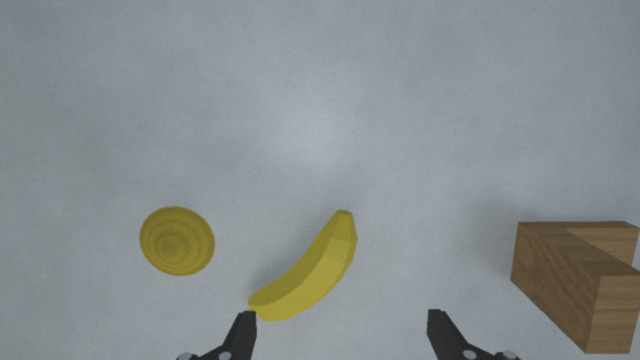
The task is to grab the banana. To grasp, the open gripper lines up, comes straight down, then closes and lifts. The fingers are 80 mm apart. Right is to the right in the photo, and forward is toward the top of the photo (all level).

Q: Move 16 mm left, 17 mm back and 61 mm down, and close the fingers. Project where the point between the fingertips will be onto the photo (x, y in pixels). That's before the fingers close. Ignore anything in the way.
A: (310, 285)

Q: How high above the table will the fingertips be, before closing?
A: 22 mm

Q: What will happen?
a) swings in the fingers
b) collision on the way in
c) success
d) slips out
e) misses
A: d
